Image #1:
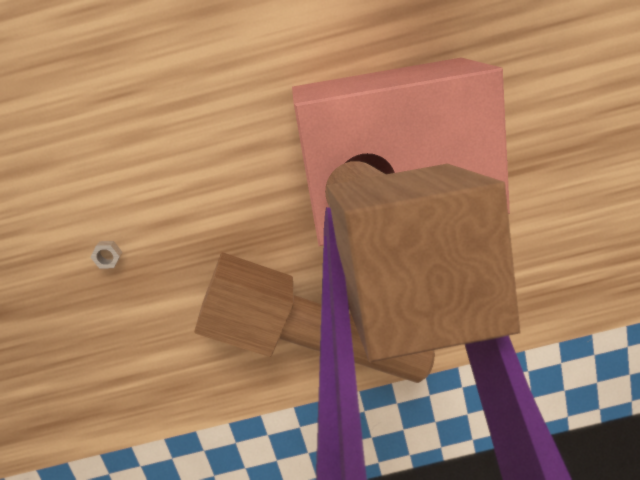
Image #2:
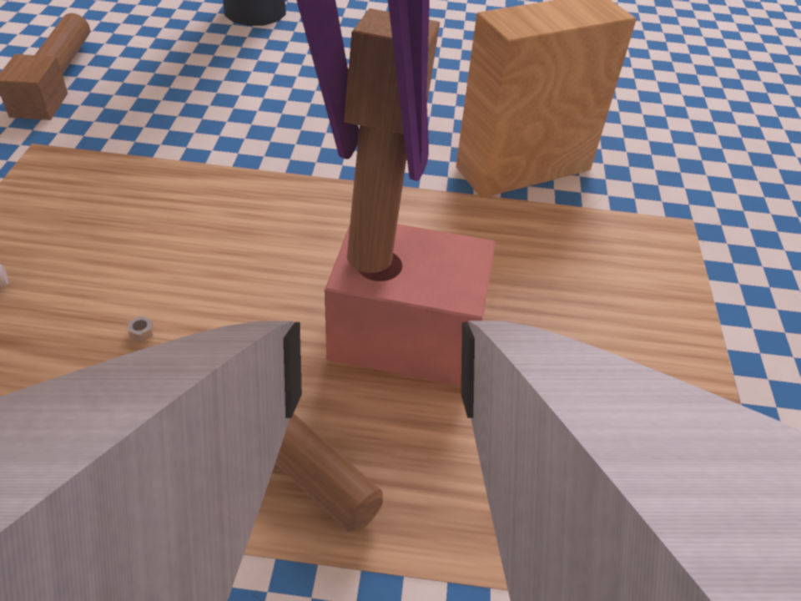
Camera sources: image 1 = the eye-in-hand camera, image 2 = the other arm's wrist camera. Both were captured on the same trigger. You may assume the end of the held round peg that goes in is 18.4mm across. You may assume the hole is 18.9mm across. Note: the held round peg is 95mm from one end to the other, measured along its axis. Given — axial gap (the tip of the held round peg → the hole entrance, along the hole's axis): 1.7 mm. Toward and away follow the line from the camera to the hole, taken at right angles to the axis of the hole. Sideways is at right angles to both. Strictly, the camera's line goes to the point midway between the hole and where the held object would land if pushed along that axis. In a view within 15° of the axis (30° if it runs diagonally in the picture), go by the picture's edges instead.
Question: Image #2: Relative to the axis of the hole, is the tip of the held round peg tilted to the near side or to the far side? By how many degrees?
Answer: 7° to the near side
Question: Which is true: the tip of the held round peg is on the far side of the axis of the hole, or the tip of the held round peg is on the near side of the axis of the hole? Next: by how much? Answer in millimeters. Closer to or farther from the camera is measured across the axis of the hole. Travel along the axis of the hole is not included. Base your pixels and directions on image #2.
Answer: 0 mm
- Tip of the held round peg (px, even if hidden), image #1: [354, 190]
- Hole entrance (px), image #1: [366, 182]
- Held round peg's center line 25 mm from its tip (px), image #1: [366, 203]
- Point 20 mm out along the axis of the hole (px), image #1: [375, 202]
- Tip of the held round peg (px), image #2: [368, 262]
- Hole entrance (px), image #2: [379, 265]
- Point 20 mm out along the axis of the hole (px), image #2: [381, 227]
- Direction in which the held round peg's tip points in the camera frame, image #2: [-0.13, 0.77, 0.63]
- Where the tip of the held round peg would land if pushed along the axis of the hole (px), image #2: [368, 265]
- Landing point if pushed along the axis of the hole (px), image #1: [353, 188]
